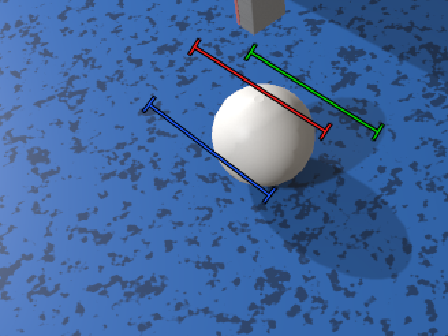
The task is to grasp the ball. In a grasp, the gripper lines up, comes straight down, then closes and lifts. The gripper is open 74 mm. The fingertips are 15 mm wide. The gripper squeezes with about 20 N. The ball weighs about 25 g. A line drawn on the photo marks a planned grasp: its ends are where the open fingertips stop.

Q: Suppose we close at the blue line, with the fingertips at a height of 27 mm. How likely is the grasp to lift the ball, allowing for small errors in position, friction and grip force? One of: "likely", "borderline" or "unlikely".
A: unlikely
